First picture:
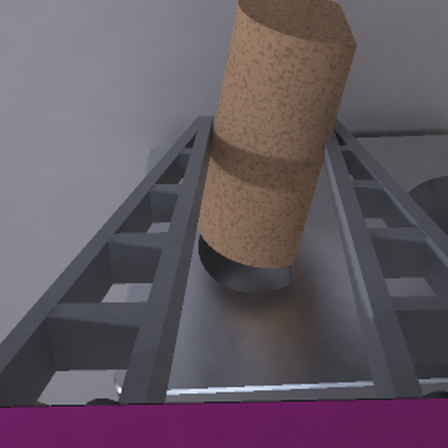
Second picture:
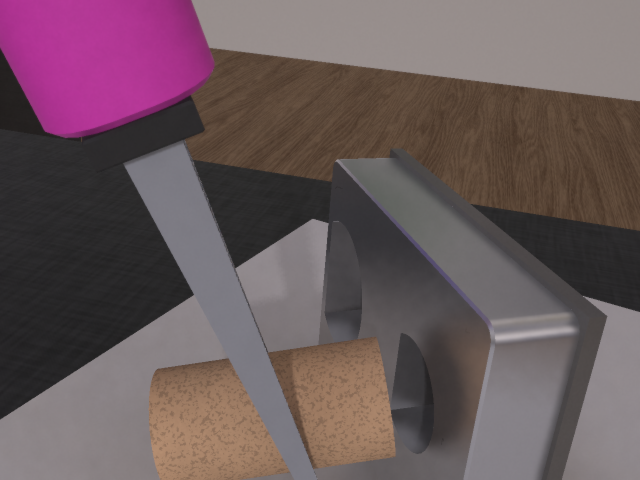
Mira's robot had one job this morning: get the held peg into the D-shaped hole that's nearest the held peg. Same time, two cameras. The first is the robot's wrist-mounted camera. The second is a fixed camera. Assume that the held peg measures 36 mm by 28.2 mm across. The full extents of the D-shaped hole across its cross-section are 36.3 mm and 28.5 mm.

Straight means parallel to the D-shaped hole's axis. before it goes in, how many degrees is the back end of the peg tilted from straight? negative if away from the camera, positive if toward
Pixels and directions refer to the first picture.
-12.0°

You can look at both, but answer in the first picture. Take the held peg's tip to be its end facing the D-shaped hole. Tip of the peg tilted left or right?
Left

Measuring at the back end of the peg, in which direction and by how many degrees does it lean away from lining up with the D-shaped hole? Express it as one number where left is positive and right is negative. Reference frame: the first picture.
-12.9°
